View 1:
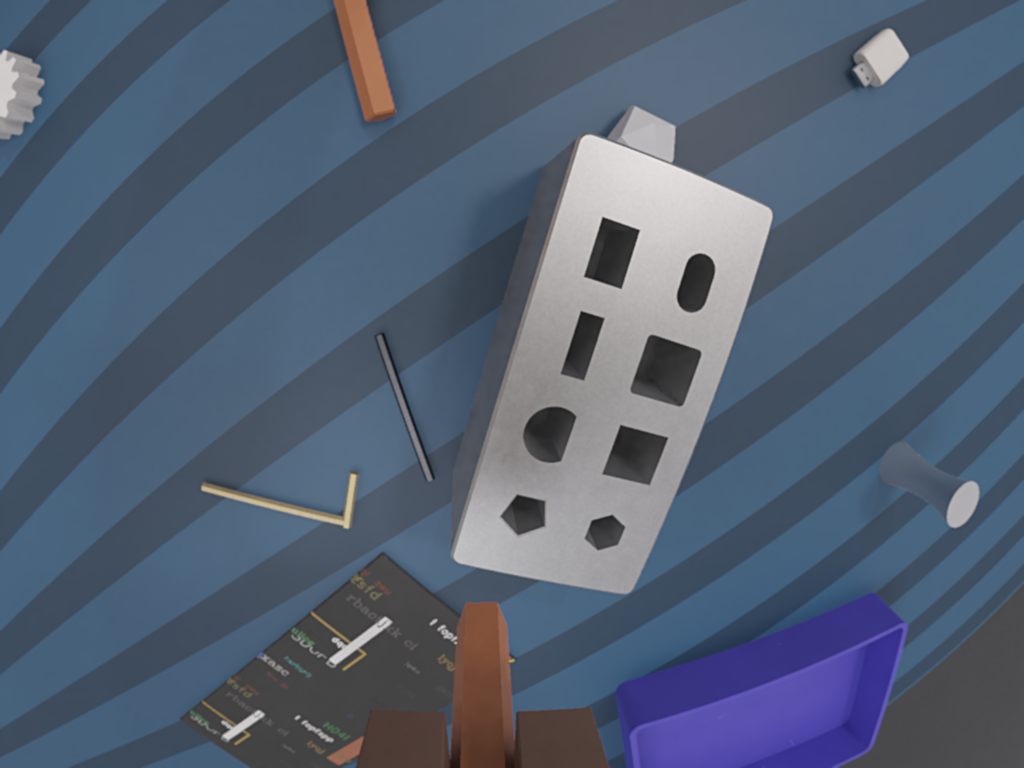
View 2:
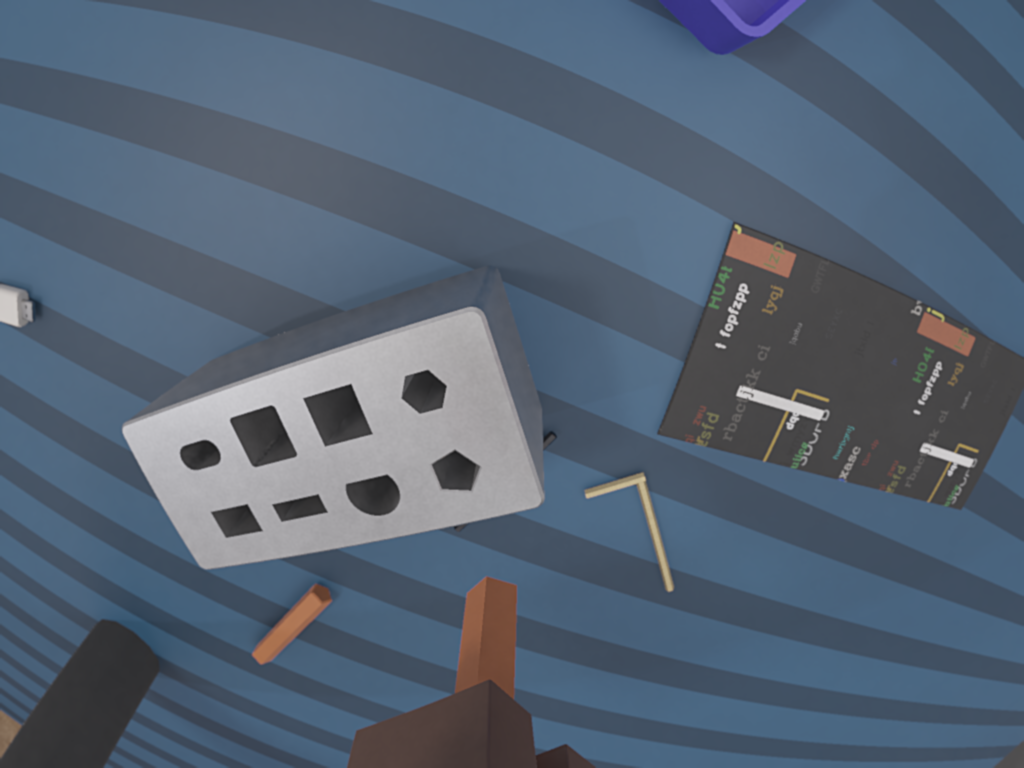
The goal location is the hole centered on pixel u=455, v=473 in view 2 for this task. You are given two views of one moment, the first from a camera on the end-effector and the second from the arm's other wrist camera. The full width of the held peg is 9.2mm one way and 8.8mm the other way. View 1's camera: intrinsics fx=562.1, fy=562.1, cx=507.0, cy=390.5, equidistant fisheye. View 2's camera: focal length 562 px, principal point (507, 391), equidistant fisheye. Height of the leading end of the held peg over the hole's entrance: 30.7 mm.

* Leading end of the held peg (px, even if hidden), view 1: (482, 617)
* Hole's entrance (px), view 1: (525, 516)
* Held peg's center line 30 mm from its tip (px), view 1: (482, 739)
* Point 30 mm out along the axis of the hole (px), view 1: (542, 591)
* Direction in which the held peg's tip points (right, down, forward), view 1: [-0.04, -0.26, 0.97]
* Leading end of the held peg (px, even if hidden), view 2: (494, 592)
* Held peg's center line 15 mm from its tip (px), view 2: (489, 657)
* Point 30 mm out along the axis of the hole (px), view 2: (435, 560)
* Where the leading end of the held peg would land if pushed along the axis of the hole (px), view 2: (502, 499)
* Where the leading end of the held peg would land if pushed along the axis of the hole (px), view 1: (476, 536)

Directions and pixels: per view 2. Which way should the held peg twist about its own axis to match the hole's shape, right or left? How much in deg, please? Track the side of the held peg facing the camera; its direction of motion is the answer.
Right, 16°

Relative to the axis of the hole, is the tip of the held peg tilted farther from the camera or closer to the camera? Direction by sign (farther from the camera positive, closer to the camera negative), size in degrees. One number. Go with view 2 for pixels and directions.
-2

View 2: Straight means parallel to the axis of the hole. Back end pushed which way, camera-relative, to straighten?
Toward the camera.

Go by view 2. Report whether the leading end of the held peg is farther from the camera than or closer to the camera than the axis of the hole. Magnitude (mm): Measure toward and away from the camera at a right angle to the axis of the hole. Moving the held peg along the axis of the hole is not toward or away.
Farther, 5 mm

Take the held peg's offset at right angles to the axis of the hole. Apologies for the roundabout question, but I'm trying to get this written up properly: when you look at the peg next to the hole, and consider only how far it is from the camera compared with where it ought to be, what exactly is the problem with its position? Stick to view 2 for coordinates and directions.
It's too far from the camera

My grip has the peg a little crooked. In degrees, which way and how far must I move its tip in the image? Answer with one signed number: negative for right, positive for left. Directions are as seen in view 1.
2°

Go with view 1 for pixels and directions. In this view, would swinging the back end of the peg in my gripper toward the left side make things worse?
Yes
